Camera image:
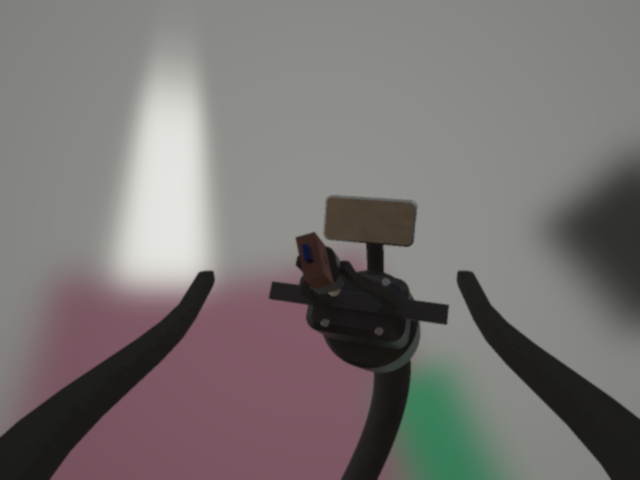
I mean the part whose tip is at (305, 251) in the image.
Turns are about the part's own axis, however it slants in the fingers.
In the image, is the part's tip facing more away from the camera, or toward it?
toward

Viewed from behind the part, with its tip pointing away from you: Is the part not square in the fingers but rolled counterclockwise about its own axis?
no
